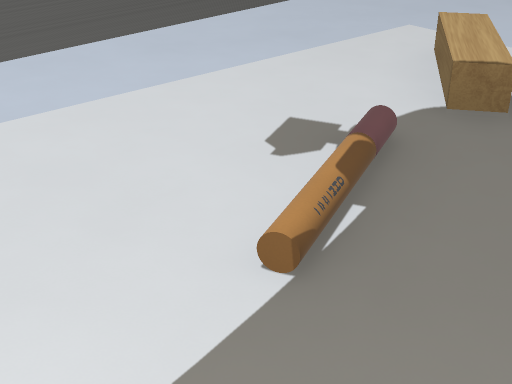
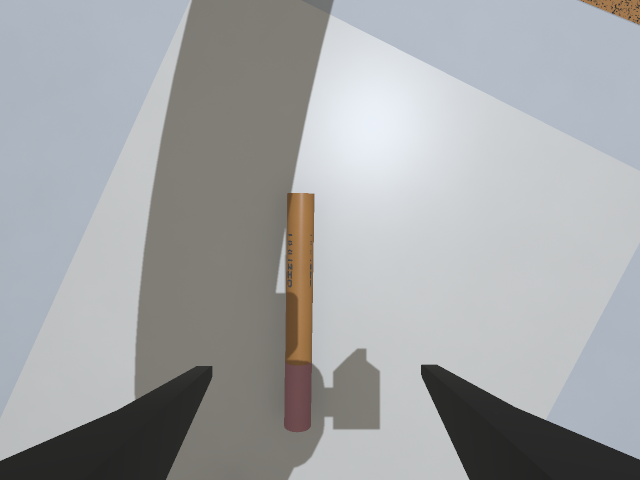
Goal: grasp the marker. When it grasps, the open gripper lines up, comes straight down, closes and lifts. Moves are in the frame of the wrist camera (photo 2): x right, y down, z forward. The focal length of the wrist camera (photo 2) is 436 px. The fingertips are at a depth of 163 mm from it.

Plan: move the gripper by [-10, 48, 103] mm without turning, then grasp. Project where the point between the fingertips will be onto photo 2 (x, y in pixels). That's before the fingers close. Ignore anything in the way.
[301, 398]

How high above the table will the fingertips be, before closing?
6 mm

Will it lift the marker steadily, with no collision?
Yes.

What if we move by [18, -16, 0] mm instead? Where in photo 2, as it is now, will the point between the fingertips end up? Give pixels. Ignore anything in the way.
[365, 326]
